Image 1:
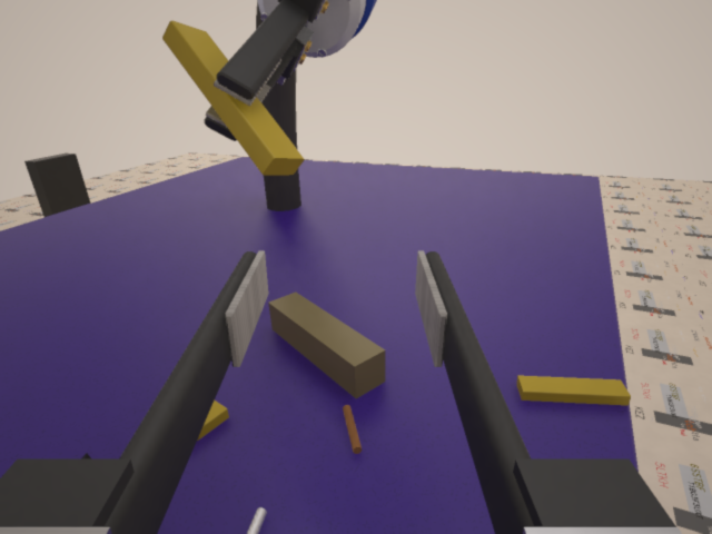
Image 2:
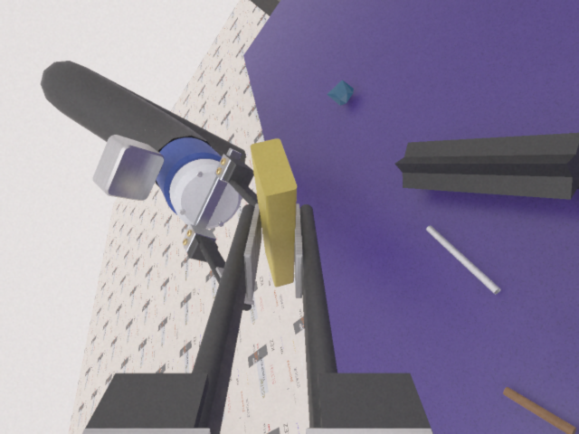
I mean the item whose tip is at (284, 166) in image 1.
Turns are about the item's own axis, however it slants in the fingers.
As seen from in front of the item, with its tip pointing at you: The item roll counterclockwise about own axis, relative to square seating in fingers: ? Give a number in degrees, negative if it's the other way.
-16
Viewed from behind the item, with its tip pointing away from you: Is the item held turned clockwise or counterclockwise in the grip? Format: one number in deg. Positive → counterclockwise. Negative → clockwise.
16
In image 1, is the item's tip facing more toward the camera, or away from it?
Toward
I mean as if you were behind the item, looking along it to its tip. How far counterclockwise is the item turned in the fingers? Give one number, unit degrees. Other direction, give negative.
16
